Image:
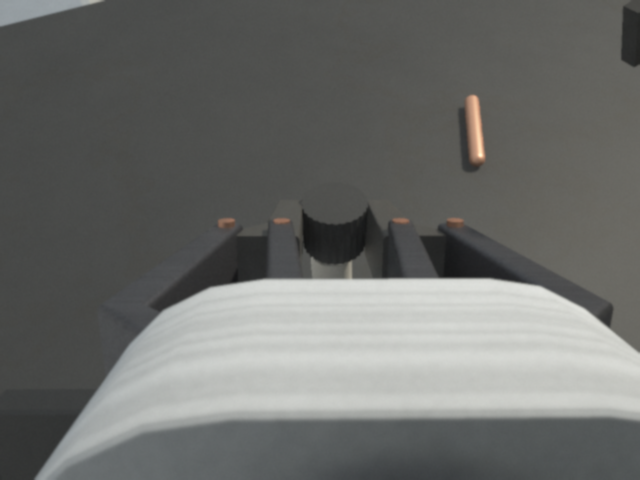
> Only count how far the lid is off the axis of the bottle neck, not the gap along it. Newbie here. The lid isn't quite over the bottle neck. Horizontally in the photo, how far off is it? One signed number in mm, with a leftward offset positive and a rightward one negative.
-1.3 mm

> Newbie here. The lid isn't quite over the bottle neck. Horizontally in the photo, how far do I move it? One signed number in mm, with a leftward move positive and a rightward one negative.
+1.3 mm

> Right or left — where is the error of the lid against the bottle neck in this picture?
Right

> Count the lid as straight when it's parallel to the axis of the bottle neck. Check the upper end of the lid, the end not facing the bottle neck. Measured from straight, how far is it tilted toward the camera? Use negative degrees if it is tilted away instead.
-6°
